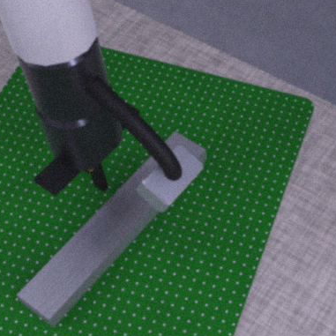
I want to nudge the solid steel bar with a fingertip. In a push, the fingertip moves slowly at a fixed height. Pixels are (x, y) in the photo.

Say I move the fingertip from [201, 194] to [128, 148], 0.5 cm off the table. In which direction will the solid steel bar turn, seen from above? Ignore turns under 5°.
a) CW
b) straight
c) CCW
c
